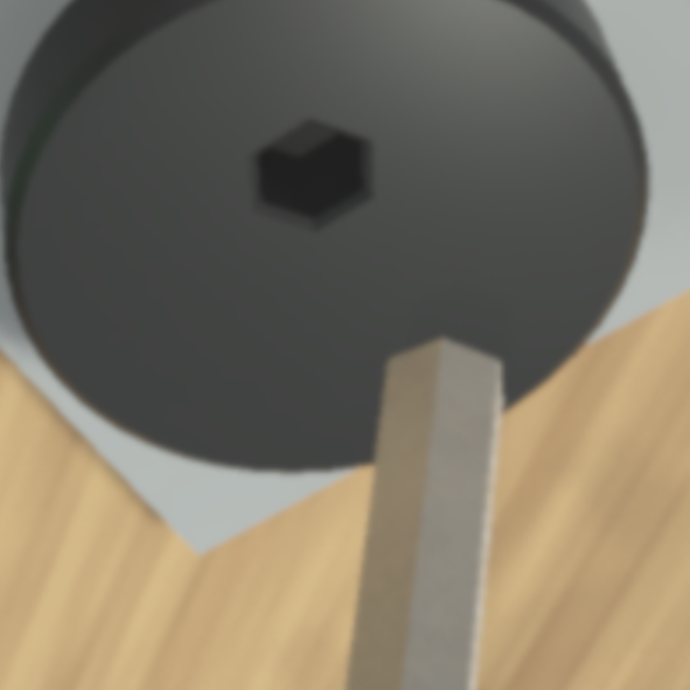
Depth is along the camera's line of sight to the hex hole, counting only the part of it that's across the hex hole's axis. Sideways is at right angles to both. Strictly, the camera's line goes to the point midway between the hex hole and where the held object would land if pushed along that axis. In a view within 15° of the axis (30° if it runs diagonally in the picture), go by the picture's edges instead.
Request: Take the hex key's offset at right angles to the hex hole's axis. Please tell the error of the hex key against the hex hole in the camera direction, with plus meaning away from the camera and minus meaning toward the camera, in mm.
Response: -2 mm

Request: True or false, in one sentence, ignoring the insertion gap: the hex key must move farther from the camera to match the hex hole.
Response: True, it must move farther from the camera.

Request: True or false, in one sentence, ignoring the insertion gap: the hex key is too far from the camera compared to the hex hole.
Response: False, it is not too far from the camera.

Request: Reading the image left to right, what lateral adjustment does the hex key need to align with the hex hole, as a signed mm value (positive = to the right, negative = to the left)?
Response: -6 mm

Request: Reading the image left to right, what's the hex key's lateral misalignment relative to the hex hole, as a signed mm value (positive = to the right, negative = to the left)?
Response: +6 mm

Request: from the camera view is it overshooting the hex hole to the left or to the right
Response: to the right

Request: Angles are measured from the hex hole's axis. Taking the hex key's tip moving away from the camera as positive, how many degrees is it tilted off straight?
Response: -5°

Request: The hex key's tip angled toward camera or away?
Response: toward

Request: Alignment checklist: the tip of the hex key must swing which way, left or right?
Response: left

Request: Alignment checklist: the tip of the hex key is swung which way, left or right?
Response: right
